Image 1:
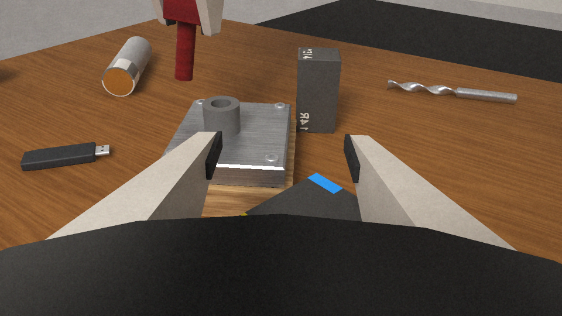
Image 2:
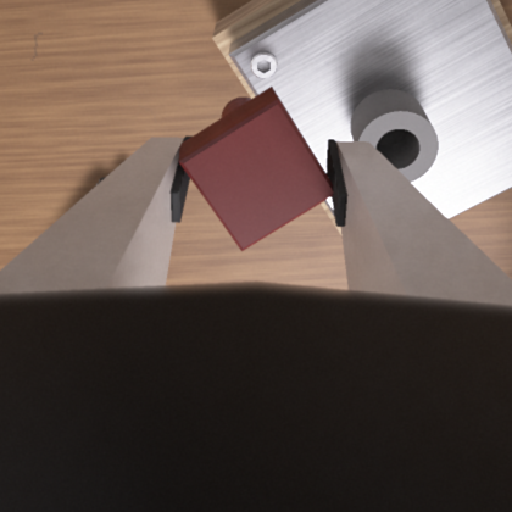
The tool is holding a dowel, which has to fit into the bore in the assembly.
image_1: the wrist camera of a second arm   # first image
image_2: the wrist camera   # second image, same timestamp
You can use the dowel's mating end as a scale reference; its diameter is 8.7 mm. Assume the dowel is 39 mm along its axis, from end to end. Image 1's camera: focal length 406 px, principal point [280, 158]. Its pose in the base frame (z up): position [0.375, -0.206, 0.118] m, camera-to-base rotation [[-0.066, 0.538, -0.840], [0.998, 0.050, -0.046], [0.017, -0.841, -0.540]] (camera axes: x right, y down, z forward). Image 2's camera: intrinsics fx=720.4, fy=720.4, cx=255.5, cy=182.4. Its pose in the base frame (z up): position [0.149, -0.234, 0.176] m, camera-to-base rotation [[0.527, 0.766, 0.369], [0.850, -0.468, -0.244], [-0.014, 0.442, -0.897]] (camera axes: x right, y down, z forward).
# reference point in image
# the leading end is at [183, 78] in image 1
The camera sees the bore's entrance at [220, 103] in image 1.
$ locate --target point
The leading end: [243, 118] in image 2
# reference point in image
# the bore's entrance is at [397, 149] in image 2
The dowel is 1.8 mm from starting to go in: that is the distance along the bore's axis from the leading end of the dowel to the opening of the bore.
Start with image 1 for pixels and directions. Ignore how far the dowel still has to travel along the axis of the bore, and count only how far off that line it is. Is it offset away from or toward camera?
Away
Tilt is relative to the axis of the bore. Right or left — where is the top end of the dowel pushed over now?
It is pushed over to the right.
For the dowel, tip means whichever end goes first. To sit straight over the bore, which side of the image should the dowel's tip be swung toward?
Right
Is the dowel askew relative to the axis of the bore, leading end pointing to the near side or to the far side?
Near side
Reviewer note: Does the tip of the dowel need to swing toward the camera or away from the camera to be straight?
The tip needs to swing 2° away from the camera.
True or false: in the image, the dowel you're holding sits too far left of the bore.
True
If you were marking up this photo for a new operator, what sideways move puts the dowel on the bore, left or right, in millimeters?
Right, 16.0 mm
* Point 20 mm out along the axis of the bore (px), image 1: [217, 59]
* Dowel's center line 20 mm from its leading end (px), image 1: [186, 37]
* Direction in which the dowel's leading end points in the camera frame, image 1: [-0.17, 0.86, 0.48]
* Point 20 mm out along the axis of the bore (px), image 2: [416, 194]
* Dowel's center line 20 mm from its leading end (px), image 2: [250, 144]
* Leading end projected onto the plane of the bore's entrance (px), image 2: [243, 115]
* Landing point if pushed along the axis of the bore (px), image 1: [183, 81]
